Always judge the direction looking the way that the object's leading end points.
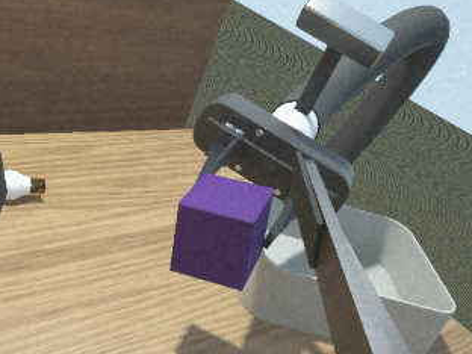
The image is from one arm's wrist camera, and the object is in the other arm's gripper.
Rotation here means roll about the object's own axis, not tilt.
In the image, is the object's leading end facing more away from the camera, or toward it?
toward

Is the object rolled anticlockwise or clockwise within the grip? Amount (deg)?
clockwise, 20°
